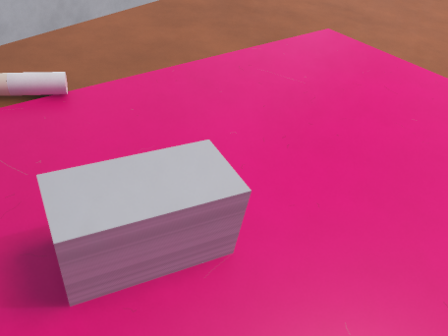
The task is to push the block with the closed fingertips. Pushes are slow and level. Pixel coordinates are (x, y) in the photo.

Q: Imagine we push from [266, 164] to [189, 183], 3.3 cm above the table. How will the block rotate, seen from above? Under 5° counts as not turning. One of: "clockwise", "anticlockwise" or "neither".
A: neither

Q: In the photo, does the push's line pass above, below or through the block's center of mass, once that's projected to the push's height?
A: Through it
